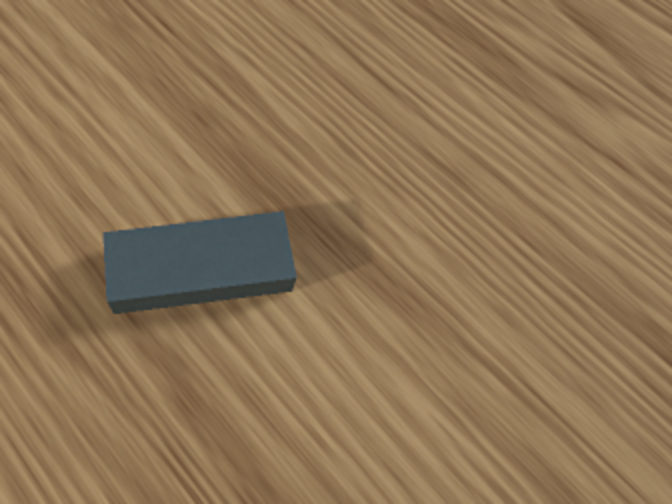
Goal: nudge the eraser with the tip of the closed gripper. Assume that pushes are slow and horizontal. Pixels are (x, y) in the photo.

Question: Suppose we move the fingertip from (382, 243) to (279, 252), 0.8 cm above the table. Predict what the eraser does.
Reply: It slides along with almost no turn.
